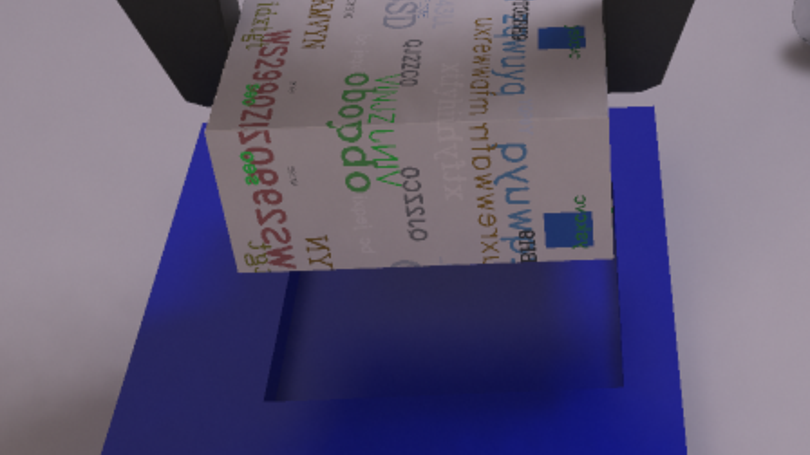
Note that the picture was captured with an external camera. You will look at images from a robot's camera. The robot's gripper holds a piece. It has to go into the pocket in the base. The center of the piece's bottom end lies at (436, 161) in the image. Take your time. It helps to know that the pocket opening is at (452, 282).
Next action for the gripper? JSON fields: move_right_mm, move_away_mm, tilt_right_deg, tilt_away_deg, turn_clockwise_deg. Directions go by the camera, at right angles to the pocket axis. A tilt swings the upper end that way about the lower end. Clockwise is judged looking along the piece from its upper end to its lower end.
{"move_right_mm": 0.1, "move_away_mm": 0.5, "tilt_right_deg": 0, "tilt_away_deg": 0, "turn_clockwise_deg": 0}
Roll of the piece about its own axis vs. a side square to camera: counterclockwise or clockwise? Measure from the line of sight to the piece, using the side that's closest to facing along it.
clockwise
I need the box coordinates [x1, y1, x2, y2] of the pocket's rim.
[263, 181, 624, 402]
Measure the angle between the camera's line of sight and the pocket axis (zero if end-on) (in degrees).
52°
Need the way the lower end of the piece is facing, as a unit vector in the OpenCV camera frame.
[0.01, 0.74, 0.67]
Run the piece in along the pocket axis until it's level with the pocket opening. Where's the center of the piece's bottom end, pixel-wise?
(452, 284)
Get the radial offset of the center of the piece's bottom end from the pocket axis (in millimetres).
0.5 mm
